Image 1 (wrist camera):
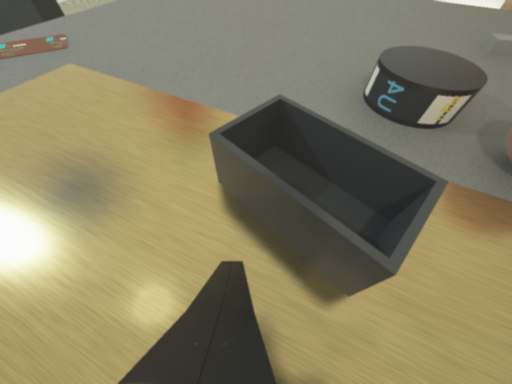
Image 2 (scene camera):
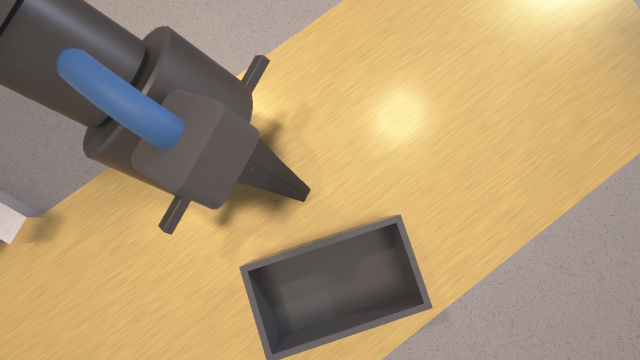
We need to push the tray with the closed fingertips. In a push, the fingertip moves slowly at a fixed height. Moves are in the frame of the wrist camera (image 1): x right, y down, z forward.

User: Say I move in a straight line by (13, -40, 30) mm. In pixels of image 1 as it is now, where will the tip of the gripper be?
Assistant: (258, 186)

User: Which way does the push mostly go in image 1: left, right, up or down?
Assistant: up

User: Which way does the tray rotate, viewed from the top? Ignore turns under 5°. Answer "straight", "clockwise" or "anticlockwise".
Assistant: clockwise

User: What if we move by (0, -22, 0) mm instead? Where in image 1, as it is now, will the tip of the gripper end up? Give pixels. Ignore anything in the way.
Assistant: (232, 221)

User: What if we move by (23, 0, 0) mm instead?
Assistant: (278, 264)

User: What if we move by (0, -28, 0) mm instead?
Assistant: (232, 208)
